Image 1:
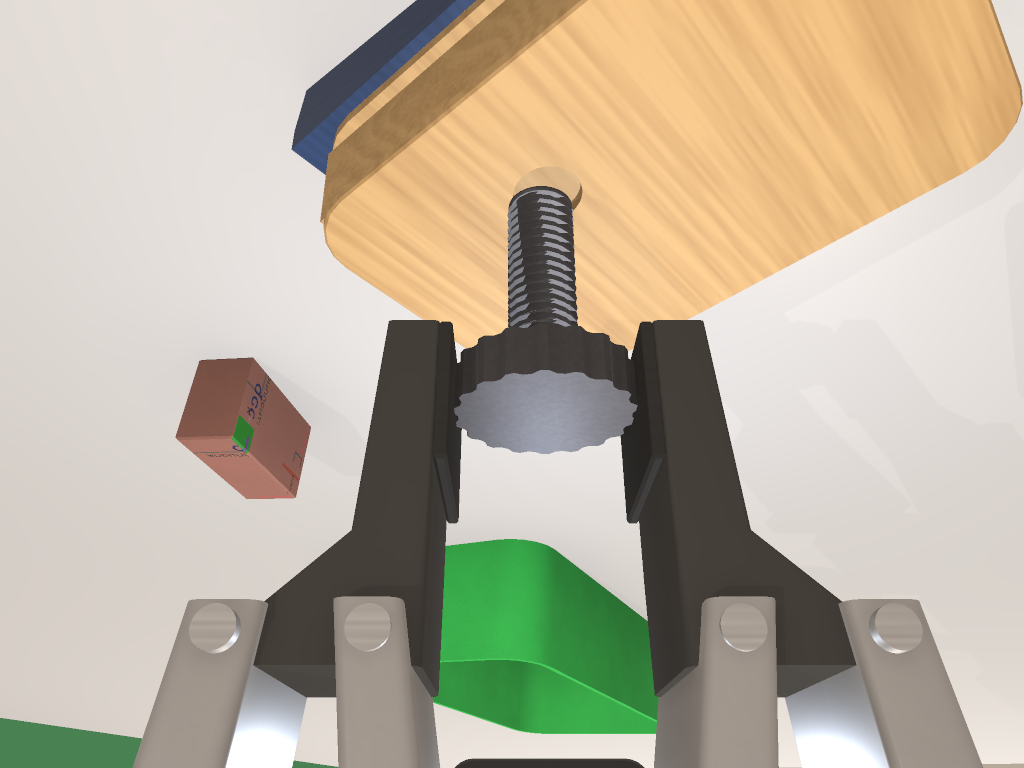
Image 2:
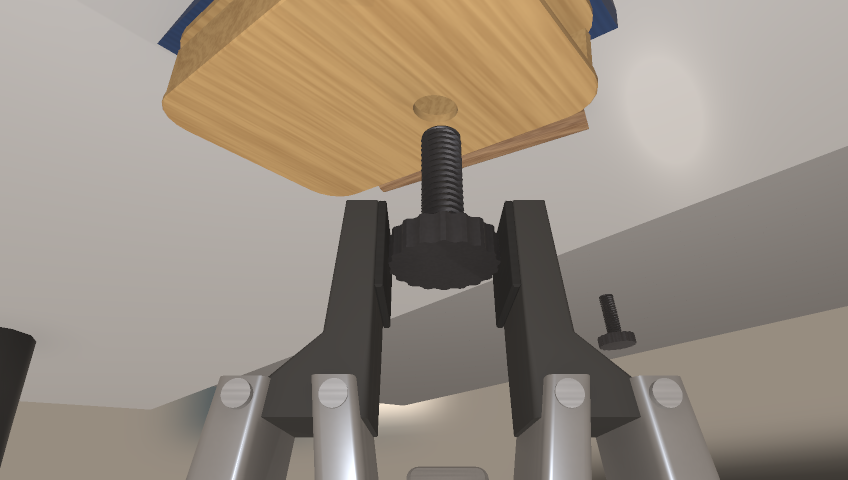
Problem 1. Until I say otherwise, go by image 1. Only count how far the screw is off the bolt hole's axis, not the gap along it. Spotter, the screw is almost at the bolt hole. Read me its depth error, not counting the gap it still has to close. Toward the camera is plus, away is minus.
+3 mm

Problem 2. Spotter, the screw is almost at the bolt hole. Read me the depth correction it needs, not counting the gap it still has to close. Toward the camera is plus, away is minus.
-3 mm

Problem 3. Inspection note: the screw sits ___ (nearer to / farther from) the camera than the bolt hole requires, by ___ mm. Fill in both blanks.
Nearer to, 3 mm

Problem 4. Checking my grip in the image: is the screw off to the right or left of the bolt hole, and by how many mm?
Left, 1 mm

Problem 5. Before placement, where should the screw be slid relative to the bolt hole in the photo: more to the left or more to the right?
It should be slid more to the right.

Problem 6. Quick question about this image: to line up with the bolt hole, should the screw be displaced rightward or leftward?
It should be displaced rightward.

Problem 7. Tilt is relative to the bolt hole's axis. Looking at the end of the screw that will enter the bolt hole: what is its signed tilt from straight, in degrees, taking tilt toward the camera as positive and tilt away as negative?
7°

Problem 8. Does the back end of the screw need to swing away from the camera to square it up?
No

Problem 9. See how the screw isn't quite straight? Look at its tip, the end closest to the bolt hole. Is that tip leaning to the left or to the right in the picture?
Right

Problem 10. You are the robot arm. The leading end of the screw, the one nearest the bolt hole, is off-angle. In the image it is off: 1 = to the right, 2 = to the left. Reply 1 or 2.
1
